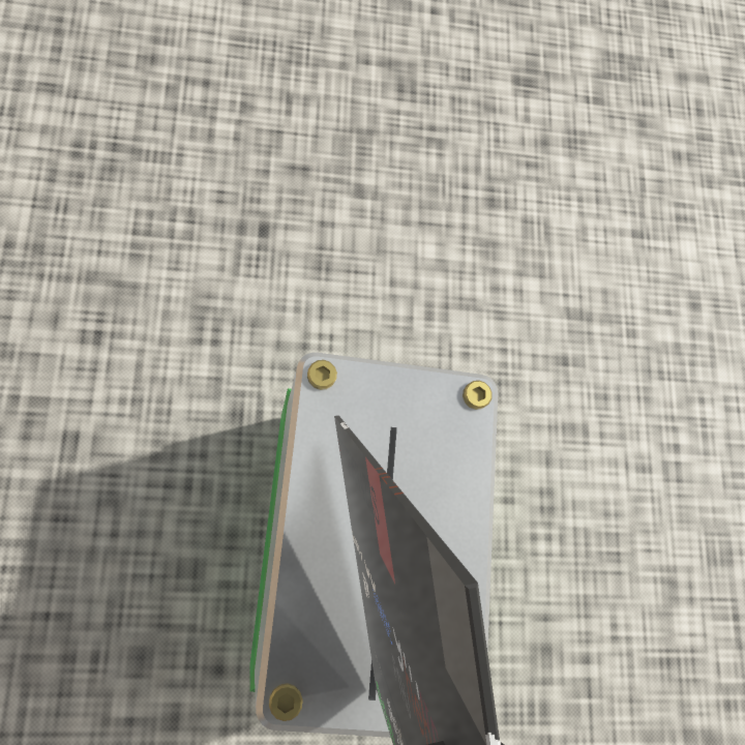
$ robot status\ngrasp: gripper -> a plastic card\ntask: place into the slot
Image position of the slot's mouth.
[383, 556]

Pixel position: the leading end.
[357, 554]

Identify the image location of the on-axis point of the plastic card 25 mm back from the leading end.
[378, 607]

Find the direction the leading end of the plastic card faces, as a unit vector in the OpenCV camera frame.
[-0.14, -0.06, 0.99]

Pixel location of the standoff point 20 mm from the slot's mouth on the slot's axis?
[404, 557]

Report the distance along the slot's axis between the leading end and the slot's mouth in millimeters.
Hard to tell when looking along the axis: probably 2 to 18 mm. A side view would help.

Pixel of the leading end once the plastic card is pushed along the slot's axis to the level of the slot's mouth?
[350, 554]

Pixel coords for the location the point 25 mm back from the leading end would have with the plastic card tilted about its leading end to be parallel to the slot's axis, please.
[381, 555]

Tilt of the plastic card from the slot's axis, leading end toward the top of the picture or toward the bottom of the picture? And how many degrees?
18° up

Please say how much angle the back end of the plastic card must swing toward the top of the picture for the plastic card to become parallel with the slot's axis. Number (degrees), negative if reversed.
+18

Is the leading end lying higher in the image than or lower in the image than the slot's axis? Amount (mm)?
0.5 mm higher

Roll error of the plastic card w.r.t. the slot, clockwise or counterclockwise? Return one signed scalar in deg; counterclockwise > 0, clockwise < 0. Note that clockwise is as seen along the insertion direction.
+17

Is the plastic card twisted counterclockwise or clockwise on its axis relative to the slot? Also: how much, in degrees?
17° counterclockwise

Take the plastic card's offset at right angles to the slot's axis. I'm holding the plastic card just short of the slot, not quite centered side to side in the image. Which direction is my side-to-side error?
Leftward.

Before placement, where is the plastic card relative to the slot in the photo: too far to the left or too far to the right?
It's too far to the left.

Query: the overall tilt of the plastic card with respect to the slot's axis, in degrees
18
